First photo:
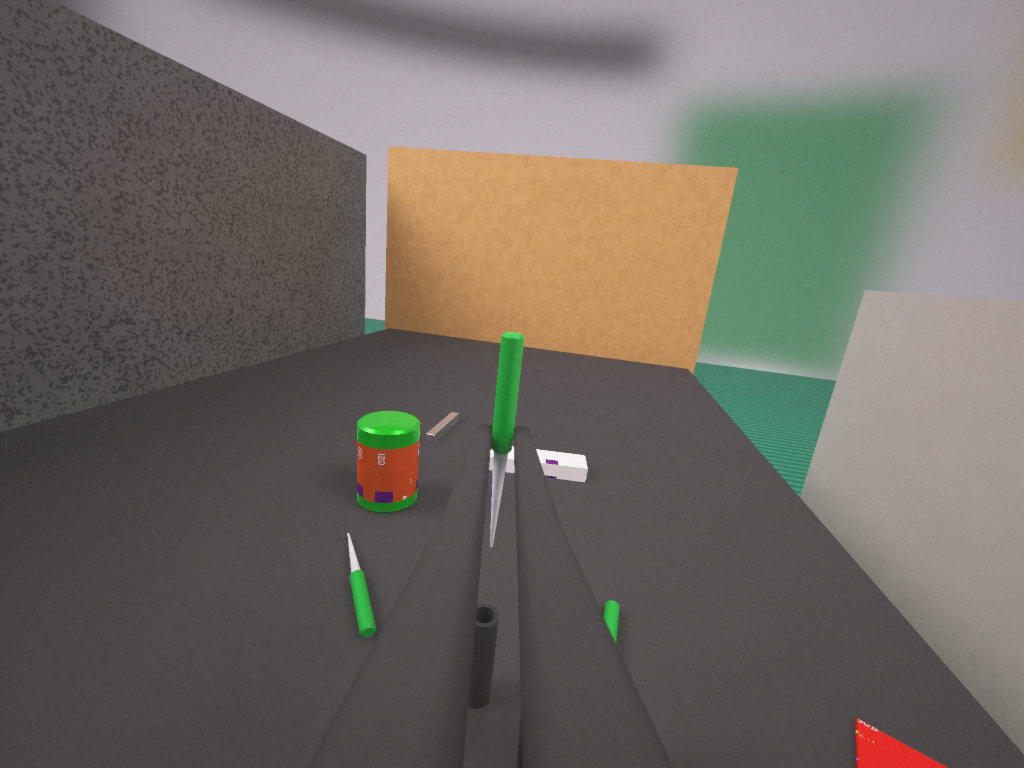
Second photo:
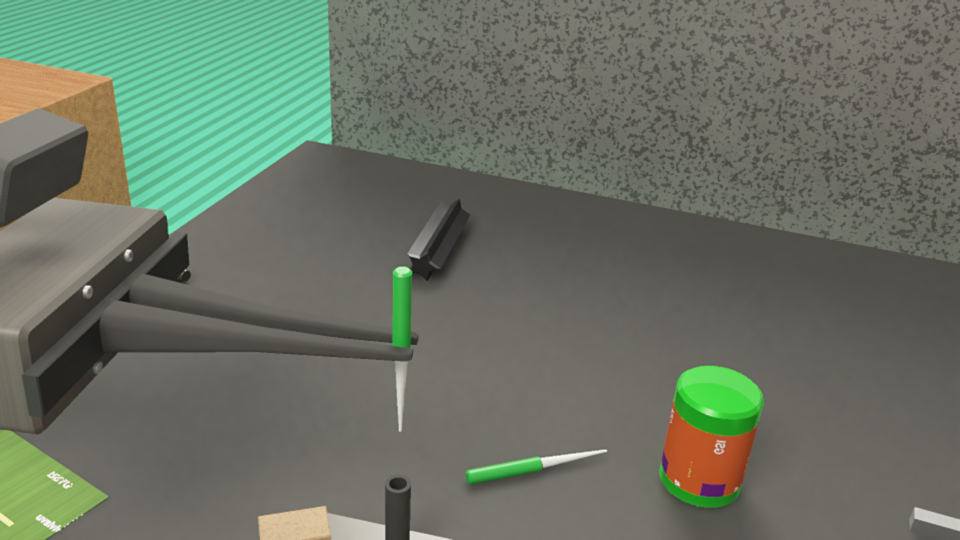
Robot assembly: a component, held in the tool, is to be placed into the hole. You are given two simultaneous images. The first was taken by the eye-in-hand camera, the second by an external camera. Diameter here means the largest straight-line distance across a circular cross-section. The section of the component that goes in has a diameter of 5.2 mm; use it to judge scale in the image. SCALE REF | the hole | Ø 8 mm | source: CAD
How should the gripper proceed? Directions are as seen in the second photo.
It's lined up and straight, so guide it straight in.
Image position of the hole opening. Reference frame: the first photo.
(484, 614)
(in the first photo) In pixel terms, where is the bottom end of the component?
(491, 546)
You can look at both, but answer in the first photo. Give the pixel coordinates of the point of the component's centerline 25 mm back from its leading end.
(497, 485)
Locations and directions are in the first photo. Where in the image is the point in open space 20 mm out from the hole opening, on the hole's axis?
(488, 571)
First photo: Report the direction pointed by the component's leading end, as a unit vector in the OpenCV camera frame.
[-0.10, 0.96, 0.27]
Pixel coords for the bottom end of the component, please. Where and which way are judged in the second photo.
(400, 430)
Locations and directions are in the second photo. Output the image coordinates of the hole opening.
(398, 483)
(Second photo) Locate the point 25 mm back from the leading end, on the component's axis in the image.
(401, 383)
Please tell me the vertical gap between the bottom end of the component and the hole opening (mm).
30
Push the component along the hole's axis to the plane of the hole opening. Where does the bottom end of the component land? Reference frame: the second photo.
(399, 483)
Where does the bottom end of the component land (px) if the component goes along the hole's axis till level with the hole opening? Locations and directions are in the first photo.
(484, 613)
